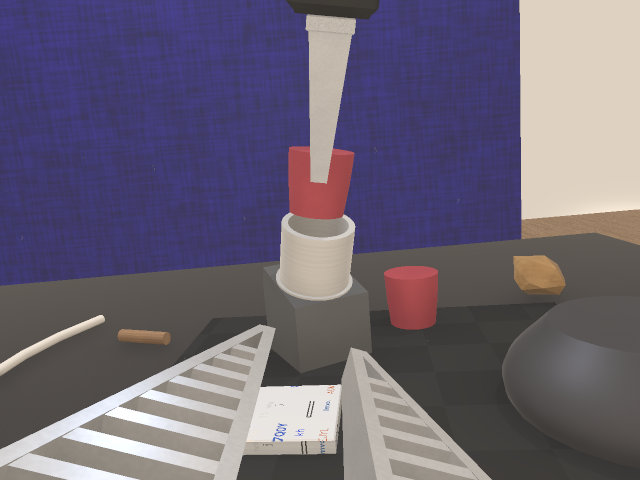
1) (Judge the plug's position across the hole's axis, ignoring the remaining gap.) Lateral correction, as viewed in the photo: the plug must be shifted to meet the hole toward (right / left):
Right

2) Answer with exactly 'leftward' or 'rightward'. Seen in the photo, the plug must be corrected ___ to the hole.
rightward

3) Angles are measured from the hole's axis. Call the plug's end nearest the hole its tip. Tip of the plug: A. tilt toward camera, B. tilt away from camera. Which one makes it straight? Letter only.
B

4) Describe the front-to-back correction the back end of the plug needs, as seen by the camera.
Leaning toward the camera

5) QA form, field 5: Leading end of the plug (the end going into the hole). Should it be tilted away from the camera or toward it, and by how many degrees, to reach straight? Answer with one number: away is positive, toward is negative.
12°
